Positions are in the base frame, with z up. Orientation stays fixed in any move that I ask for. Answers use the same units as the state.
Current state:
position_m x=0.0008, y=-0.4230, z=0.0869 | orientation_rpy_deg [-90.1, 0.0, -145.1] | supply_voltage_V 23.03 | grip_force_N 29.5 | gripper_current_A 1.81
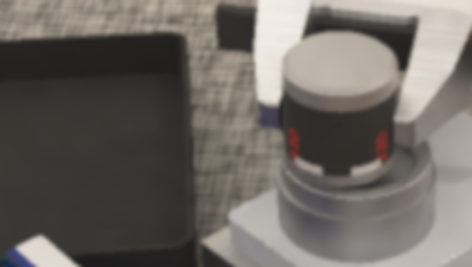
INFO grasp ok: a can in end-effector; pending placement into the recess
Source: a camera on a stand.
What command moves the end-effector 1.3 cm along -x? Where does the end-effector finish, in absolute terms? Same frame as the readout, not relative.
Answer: x=-0.0122, y=-0.4230, z=0.0869
